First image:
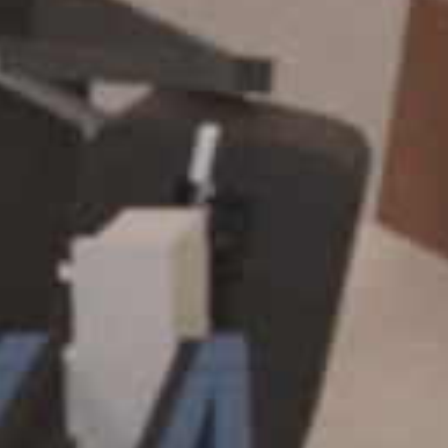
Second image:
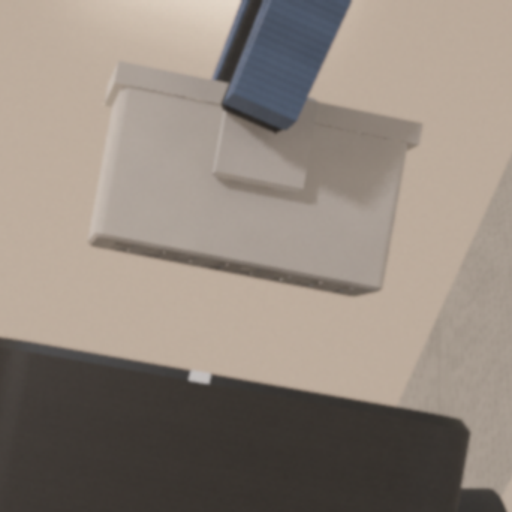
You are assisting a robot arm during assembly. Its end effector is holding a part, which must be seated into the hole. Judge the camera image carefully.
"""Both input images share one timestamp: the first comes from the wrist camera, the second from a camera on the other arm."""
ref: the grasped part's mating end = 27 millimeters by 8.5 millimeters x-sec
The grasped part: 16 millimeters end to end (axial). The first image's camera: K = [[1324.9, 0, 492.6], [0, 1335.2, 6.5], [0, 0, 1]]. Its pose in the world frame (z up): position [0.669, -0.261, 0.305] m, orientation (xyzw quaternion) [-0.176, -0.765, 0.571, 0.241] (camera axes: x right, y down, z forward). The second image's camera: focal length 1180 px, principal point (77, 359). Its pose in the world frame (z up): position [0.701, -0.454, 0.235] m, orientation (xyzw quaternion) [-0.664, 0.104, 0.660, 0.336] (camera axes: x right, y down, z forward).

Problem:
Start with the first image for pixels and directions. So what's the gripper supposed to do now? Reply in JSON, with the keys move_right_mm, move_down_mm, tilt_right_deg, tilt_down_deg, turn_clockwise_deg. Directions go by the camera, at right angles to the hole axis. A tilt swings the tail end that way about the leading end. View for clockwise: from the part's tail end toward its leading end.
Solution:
{"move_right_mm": 0.3, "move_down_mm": 0.1, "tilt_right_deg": 0, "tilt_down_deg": 0, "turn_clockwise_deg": 13}
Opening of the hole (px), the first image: (193, 304)
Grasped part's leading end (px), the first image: (167, 336)
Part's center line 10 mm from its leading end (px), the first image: (142, 372)
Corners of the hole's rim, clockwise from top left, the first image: (177, 176), (258, 194), (208, 430), (128, 412)
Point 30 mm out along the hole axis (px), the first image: (117, 412)
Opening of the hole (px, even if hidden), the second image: (211, 379)
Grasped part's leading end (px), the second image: (231, 268)
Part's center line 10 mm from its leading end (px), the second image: (249, 163)
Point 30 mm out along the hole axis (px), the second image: (267, 67)
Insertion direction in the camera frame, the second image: [-0.18, 0.98, -0.03]
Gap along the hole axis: 10.6 mm
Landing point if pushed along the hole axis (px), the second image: (211, 379)
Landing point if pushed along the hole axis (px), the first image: (190, 303)
